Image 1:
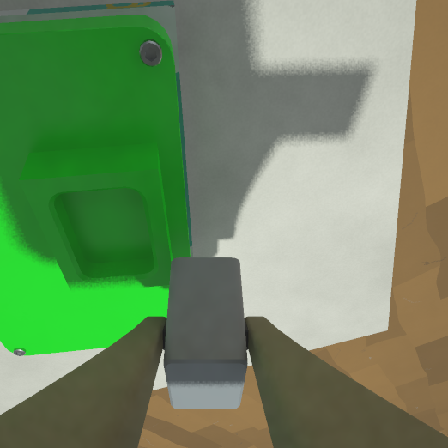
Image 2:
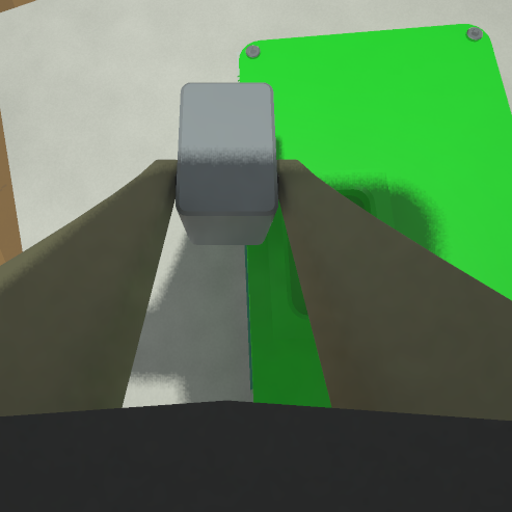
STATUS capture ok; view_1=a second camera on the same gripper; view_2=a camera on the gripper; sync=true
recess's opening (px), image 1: x=108, y=240
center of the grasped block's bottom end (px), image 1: x=205, y=288
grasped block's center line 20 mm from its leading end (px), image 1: x=205, y=340
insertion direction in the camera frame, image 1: [-0.10, -0.77, 0.63]
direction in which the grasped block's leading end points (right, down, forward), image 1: [0.00, -0.79, 0.62]
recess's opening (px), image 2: x=332, y=248
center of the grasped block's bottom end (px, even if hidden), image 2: x=226, y=190
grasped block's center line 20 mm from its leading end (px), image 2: x=226, y=167
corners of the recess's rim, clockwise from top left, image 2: x=283, y=191, x=368, y=187, x=386, y=313, x=293, y=315
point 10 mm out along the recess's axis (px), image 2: x=336, y=243
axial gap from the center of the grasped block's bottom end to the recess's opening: 9 mm
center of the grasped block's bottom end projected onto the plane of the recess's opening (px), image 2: x=230, y=198
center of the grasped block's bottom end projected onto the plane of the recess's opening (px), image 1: x=202, y=268

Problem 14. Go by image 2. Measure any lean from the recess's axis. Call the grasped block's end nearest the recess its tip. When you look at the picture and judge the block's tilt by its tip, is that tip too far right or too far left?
The tip is too far left.

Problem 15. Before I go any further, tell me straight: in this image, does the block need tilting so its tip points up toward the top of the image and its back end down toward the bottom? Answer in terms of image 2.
Yes

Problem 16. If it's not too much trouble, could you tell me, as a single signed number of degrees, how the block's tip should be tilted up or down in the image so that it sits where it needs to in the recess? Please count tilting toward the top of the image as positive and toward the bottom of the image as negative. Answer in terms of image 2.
+2°

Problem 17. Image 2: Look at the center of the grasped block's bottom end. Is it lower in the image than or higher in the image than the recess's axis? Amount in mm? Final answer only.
15 mm higher

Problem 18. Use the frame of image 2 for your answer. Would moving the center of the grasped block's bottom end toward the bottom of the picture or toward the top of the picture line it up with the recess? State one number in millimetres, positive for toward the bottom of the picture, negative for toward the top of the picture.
15

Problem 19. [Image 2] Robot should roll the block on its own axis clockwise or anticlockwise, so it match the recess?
anticlockwise

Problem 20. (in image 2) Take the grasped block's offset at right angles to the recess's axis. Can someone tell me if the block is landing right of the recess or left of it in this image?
It's landing left of it.
